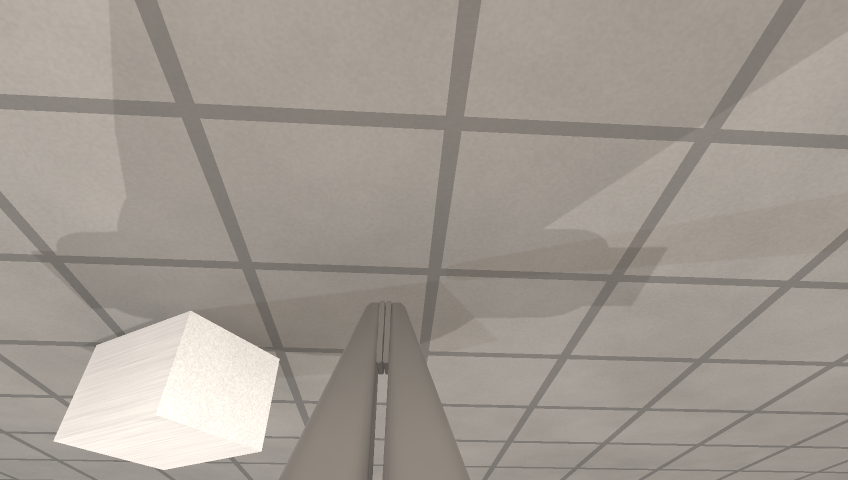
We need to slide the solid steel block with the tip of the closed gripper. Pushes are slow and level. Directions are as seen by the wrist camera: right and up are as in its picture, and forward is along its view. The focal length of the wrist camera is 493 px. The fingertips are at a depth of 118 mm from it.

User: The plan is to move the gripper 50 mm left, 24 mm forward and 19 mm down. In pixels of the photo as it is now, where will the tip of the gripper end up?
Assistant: (217, 362)

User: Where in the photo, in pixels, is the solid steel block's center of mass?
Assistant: (176, 396)

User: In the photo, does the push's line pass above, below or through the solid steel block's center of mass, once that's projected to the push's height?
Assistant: Through it

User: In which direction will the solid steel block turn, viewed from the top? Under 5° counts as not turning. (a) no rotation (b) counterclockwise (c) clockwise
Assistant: a
